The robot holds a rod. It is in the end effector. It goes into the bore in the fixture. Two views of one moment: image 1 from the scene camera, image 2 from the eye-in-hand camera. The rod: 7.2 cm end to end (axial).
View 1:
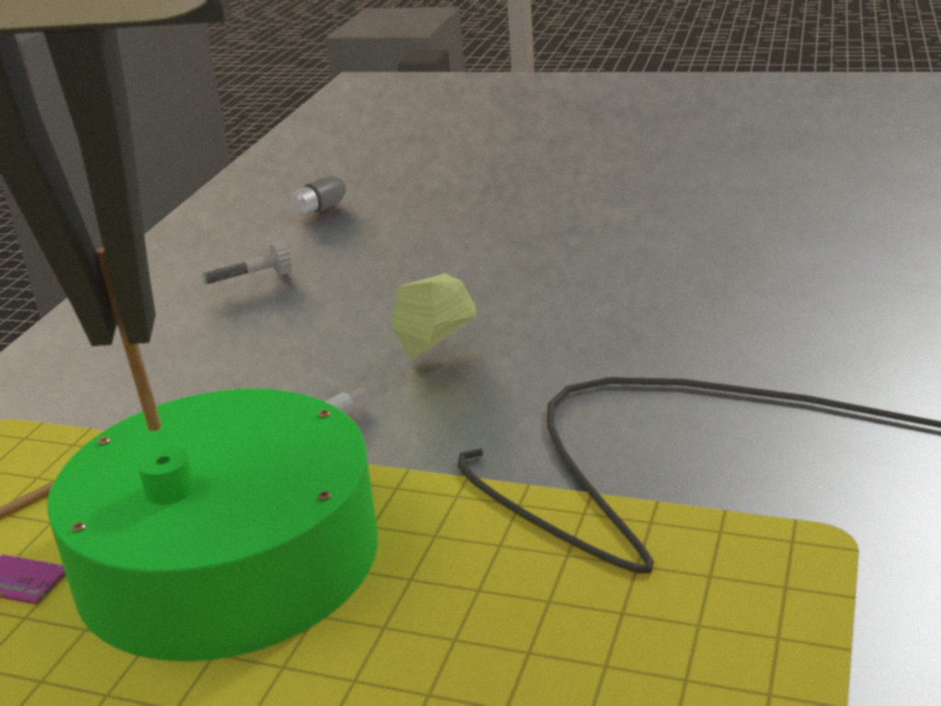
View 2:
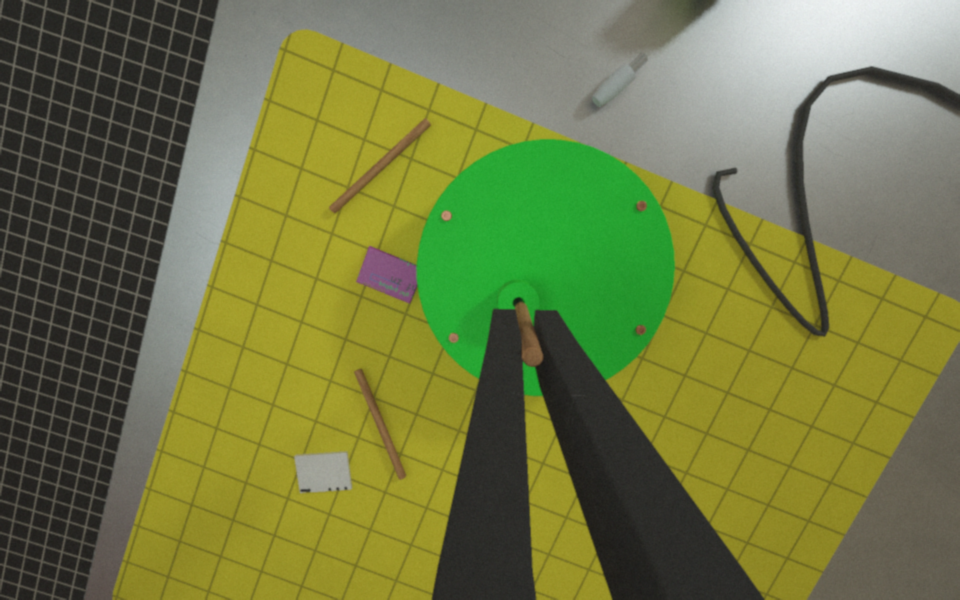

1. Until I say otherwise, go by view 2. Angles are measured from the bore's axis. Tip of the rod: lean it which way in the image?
Left
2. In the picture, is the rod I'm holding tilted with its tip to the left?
No
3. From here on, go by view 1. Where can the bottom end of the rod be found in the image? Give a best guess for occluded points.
(155, 428)
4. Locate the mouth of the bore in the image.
(162, 460)
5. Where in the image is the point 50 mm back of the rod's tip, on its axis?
(119, 306)
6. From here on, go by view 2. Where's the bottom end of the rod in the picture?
(521, 308)
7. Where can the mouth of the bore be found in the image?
(518, 303)
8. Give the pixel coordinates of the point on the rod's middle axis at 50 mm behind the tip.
(527, 336)
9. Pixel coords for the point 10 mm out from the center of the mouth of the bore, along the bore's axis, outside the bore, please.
(520, 306)
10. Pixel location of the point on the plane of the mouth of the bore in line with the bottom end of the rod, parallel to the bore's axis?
(518, 303)
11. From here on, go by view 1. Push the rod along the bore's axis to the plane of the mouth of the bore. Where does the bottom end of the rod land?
(162, 460)
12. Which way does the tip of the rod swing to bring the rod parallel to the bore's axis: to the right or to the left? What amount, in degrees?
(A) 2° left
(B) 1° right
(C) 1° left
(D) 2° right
A
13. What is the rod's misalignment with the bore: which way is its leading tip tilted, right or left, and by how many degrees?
Right, 2 degrees
